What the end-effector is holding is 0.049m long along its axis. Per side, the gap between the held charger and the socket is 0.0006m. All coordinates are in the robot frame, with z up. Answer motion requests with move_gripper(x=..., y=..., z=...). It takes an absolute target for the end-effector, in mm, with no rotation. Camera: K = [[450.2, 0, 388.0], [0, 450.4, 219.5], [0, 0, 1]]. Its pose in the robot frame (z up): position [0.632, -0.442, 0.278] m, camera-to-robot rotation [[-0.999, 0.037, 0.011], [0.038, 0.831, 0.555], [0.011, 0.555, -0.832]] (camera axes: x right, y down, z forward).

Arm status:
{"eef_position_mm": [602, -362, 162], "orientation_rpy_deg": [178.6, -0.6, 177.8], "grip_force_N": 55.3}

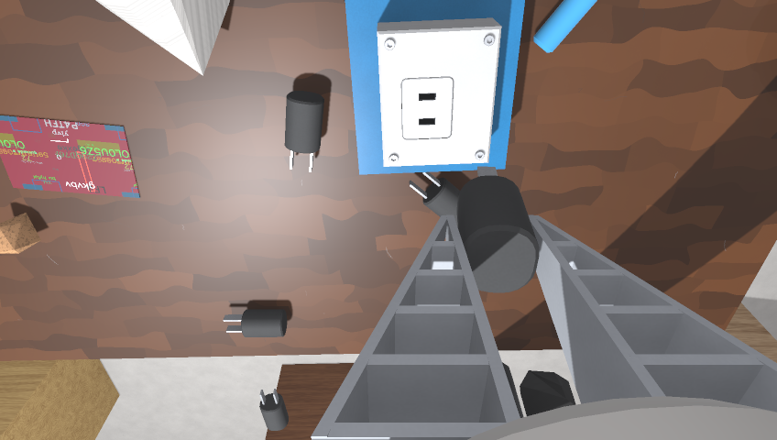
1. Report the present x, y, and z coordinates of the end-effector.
[602, -362, 162]
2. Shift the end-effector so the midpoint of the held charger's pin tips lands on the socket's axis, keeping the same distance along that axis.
move_gripper(x=617, y=-364, z=162)
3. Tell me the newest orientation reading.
[178.6, -0.6, 177.8]
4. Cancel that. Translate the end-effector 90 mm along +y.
move_gripper(x=602, y=-272, z=162)
